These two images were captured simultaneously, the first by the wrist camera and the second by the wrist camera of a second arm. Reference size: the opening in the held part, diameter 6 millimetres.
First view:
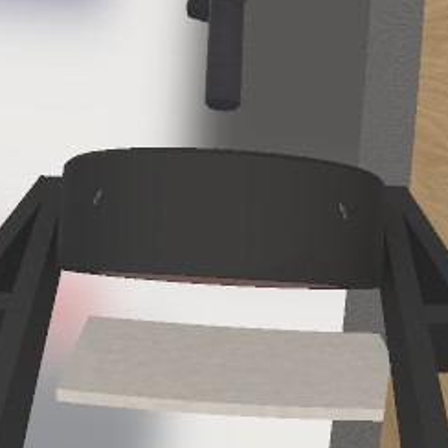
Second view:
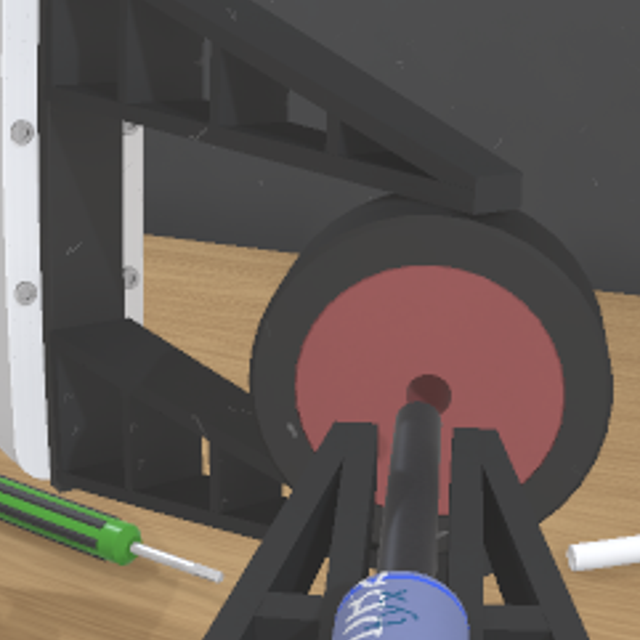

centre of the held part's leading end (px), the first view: x=224, y=176
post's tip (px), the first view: x=222, y=107
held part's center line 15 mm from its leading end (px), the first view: x=218, y=275
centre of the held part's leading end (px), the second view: x=428, y=395
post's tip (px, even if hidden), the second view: x=418, y=421
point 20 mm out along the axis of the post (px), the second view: x=423, y=366
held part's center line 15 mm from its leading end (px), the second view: x=436, y=356
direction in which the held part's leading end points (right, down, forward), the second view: [-0.05, 0.24, -0.97]
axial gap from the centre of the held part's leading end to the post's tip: 10.5 mm
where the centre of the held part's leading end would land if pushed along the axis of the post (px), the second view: x=426, y=426
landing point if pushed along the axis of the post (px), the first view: x=226, y=109
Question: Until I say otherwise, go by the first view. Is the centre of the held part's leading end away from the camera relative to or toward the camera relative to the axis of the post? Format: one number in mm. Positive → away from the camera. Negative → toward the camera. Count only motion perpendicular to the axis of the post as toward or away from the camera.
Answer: 1.0
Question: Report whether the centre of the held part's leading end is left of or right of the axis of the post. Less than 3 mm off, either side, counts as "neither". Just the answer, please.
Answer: neither
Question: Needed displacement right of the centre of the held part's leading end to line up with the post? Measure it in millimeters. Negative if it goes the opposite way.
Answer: -0.6
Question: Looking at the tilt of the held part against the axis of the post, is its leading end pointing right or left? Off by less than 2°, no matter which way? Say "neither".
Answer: neither
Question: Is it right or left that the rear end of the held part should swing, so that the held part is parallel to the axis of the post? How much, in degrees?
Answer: right, 1°
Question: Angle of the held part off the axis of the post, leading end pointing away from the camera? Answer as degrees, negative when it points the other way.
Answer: -3
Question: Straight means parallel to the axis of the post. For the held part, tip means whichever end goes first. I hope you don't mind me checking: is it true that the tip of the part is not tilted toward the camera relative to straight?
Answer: No
